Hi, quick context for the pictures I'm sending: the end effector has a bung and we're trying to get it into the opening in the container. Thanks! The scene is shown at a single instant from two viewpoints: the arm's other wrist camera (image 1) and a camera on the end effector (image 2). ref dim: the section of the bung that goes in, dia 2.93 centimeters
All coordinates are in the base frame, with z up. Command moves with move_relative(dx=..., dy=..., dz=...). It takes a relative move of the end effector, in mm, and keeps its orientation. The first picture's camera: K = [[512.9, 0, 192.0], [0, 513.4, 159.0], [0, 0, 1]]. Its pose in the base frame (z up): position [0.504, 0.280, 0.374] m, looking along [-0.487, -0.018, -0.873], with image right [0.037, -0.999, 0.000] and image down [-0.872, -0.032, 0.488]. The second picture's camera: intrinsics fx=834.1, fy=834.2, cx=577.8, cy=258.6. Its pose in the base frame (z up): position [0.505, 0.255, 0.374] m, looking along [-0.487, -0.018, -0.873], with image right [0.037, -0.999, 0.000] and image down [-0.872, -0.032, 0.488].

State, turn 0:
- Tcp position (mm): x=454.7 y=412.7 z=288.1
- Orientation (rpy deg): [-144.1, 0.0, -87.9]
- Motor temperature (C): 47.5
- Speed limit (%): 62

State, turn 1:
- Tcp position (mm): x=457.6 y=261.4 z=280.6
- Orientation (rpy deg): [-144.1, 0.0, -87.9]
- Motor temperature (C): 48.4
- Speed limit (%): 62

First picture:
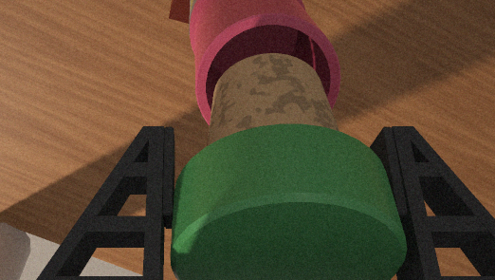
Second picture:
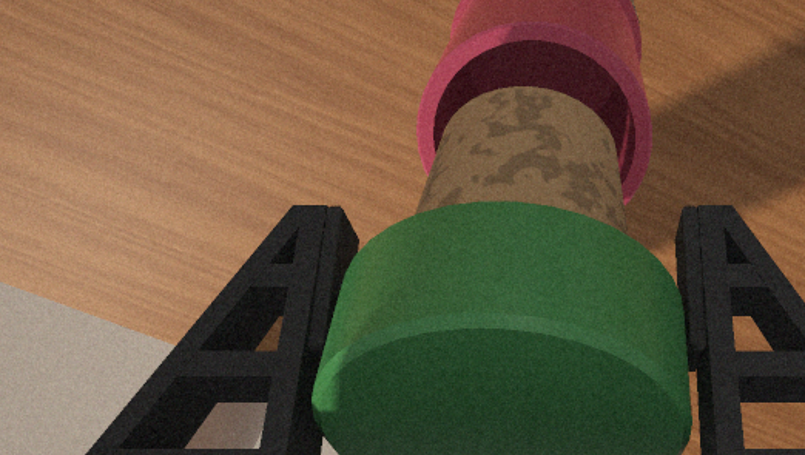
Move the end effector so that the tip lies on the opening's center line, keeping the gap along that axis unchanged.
move_relative(dx=1.0, dy=-0.6, dz=0.0)
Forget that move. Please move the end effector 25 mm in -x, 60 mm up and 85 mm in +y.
move_relative(dx=-25.0, dy=85.0, dz=60.0)
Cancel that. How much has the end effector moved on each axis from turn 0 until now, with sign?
x=2.9 y=-151.3 z=-7.5
